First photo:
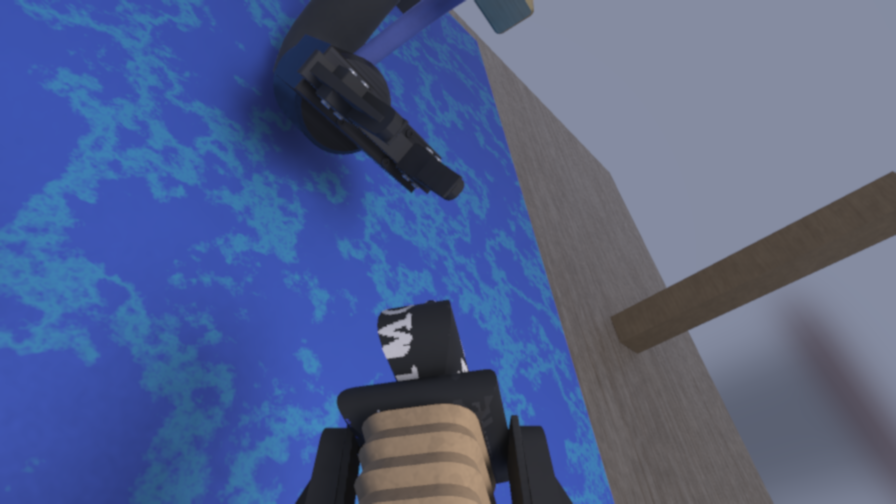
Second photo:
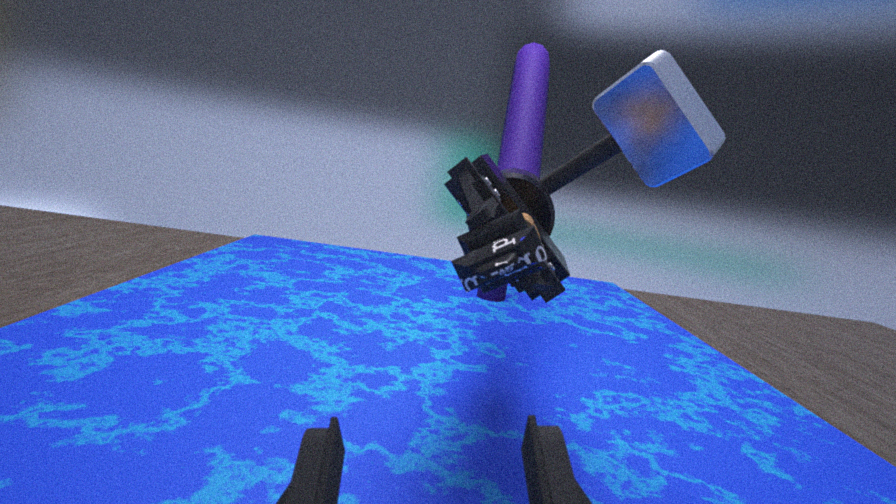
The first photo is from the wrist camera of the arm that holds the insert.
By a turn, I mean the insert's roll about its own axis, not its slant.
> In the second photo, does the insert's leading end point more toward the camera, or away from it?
Toward
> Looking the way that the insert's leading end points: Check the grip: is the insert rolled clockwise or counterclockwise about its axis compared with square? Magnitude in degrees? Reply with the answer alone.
Counterclockwise, 12 degrees
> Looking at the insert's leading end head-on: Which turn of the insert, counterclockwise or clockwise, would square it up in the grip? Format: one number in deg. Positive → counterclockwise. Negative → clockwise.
12
